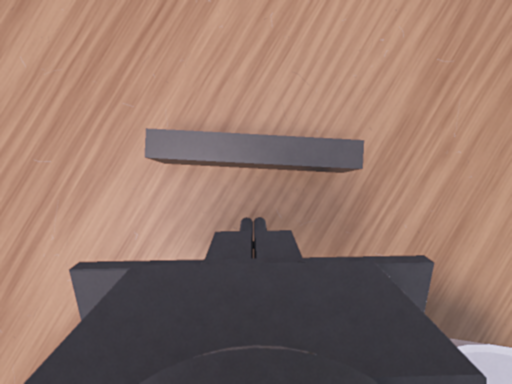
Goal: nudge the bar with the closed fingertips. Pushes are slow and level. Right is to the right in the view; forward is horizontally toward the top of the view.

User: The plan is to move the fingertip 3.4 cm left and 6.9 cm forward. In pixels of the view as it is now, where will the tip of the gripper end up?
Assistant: [200, 115]

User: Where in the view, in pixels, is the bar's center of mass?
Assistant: [254, 153]

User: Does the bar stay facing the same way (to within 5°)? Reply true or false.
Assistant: false

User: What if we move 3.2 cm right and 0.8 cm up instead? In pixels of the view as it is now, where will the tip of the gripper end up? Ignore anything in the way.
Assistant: [306, 225]

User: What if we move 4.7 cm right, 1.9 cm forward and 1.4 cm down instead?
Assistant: [320, 193]

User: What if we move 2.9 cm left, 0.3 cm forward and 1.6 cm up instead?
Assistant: [202, 222]
